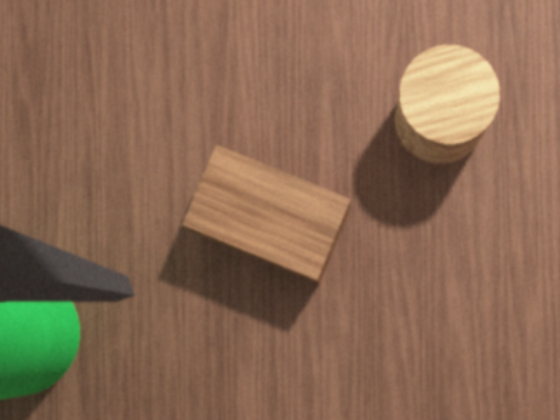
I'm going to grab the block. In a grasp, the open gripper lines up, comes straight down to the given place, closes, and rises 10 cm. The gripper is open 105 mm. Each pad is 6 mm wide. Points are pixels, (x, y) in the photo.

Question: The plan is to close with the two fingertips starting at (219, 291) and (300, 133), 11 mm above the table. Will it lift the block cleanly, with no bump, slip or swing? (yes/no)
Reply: yes
